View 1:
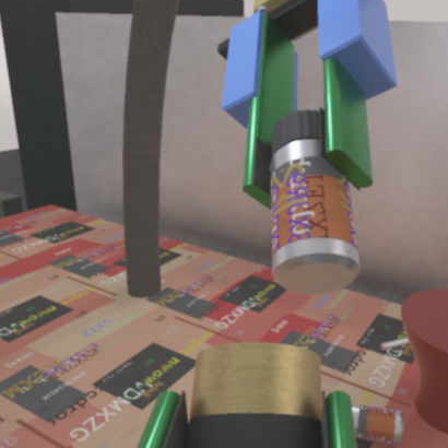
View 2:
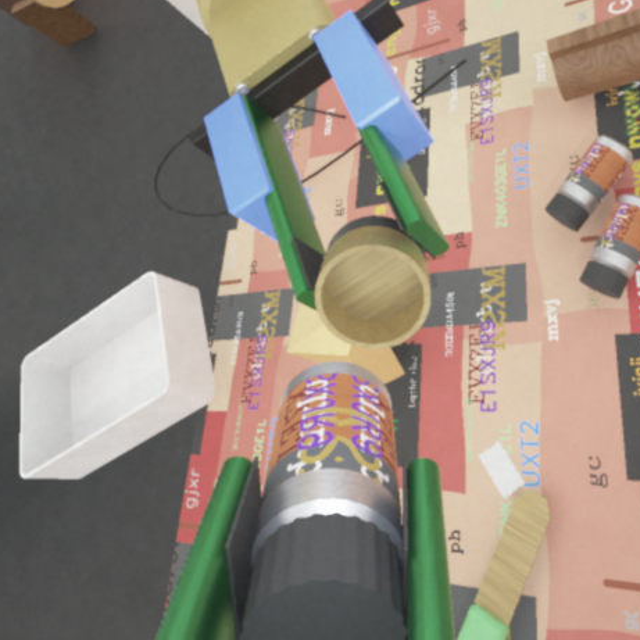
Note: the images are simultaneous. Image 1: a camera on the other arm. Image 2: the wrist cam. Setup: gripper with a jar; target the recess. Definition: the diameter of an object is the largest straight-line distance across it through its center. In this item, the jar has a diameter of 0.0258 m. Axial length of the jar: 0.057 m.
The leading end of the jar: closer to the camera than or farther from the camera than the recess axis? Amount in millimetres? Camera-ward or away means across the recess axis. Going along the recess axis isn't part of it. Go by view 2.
16.2 mm farther
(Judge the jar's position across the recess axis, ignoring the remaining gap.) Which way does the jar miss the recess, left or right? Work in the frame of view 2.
left
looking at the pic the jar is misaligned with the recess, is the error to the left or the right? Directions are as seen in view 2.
to the left
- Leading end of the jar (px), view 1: (317,279)
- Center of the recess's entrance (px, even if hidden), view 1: (259,359)
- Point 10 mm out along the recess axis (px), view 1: (261,320)
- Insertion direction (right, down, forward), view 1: [0.00, 0.86, -0.52]
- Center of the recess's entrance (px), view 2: (372,298)
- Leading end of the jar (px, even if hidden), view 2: (336,404)
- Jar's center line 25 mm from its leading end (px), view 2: (332,482)
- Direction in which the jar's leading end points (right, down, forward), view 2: [-0.06, -0.33, 0.94]
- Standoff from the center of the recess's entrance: 24.8 mm
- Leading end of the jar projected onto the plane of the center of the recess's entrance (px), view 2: (345,348)
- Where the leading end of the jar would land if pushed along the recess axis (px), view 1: (318,366)
